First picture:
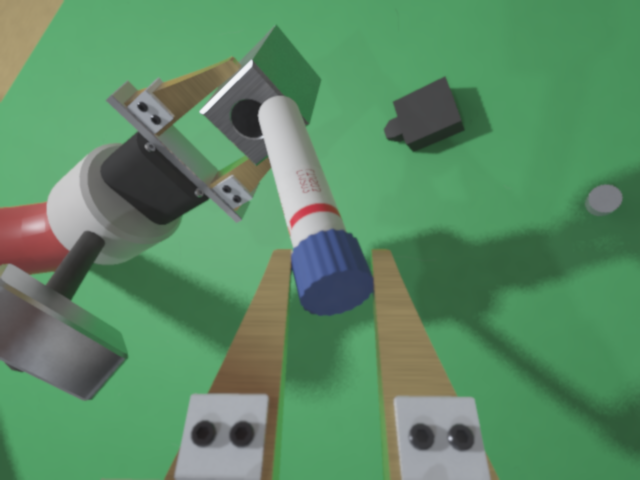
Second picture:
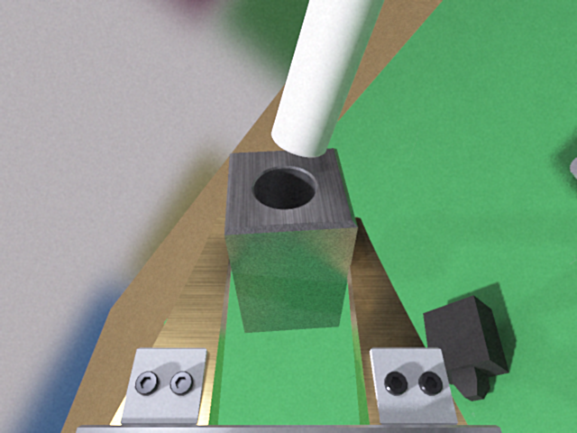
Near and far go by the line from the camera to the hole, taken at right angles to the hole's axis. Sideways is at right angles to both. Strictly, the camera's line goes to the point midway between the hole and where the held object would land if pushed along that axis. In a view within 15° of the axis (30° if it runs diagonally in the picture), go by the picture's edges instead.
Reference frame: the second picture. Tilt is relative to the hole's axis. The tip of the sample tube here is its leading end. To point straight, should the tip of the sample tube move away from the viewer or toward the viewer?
away

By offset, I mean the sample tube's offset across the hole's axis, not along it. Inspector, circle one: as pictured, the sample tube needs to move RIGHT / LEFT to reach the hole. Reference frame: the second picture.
Left

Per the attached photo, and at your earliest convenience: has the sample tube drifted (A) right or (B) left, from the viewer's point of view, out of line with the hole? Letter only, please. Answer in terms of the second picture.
A

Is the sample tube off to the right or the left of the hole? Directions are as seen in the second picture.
It's off to the right.

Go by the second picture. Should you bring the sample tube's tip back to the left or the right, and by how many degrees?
The right, 17°

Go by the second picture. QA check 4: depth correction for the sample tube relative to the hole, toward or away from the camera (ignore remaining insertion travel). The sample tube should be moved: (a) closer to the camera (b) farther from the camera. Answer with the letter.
a
